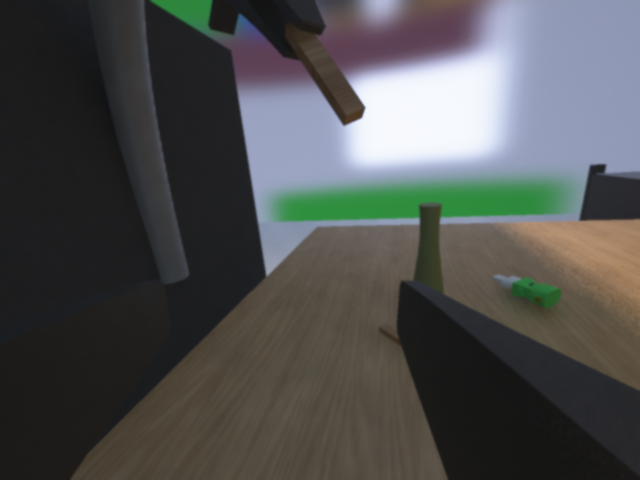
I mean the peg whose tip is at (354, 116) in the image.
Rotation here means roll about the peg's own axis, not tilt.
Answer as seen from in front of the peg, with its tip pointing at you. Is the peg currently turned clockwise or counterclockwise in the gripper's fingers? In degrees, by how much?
28° counterclockwise
